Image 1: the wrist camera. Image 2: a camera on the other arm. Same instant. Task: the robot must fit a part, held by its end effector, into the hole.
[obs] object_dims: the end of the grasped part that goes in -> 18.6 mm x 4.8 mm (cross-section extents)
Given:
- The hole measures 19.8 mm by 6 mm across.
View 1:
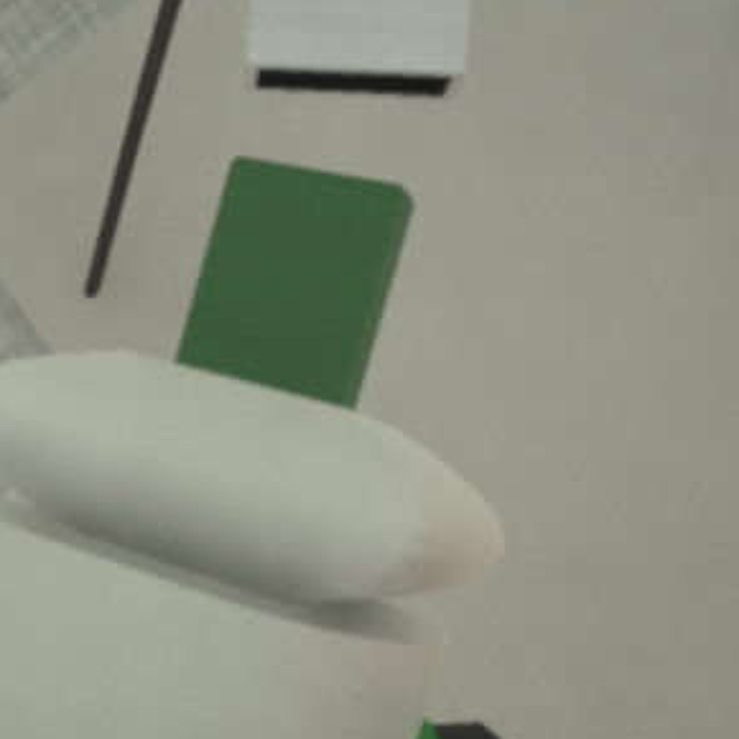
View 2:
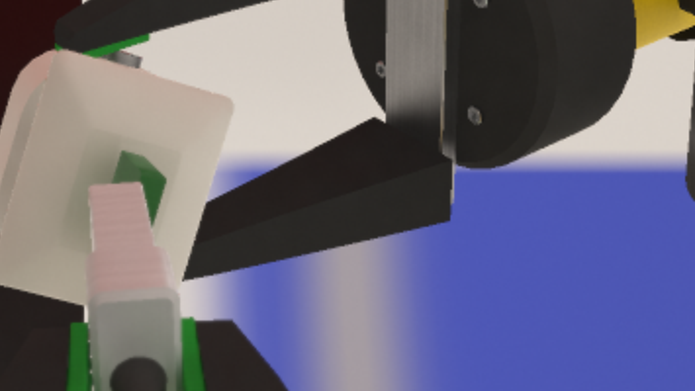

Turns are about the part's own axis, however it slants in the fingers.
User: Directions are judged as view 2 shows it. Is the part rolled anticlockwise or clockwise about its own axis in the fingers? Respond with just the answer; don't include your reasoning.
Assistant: clockwise

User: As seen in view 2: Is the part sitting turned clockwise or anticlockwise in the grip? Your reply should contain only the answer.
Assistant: clockwise

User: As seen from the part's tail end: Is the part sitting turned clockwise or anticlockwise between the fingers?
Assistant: anticlockwise

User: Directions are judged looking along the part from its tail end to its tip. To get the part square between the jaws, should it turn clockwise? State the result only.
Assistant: yes
